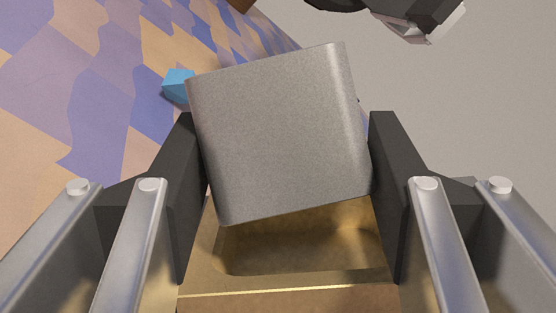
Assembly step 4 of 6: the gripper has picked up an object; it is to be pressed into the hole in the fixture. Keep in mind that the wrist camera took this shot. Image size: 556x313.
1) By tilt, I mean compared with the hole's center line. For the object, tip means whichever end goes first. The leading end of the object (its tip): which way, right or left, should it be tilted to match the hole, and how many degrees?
Left, 8°
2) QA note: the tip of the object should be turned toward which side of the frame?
Left
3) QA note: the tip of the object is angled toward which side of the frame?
Right
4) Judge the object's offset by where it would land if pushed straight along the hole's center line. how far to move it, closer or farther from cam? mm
farther, 2.6 mm
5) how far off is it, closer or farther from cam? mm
closer, 2.6 mm
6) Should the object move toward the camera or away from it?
away
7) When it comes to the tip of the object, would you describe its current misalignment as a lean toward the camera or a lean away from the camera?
Toward
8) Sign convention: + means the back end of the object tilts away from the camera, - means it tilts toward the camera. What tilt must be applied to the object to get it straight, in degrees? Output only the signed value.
-17
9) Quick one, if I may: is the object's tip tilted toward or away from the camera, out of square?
Toward
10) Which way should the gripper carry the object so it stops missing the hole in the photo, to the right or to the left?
It should carry it to the right.
